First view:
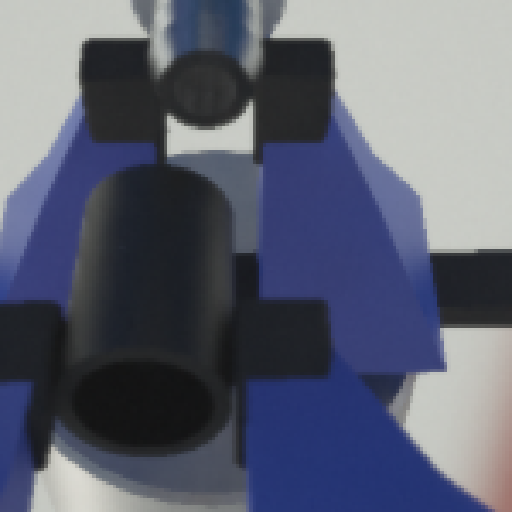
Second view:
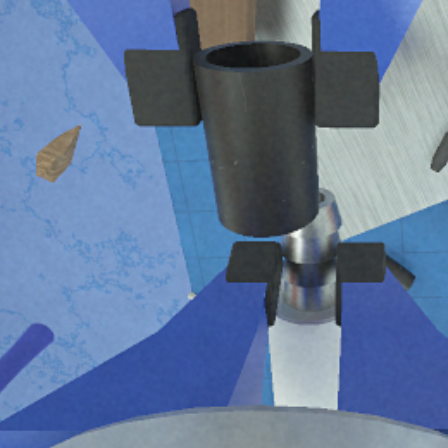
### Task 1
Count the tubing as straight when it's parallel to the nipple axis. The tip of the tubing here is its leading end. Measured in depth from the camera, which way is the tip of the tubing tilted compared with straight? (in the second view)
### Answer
Away from the camera
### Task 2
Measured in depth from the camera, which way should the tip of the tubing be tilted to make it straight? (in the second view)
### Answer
Toward the camera
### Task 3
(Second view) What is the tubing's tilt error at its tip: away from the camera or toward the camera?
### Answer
The tip is off by 3° away from the camera.
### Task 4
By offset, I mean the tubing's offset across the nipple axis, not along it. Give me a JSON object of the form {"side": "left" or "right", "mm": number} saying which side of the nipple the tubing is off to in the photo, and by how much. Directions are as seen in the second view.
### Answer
{"side": "left", "mm": 8}
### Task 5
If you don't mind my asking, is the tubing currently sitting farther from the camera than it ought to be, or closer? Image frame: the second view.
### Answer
closer
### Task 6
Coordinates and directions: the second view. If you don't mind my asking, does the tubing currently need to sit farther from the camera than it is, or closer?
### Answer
farther
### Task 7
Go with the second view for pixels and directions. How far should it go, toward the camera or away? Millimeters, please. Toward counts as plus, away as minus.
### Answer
-14 mm
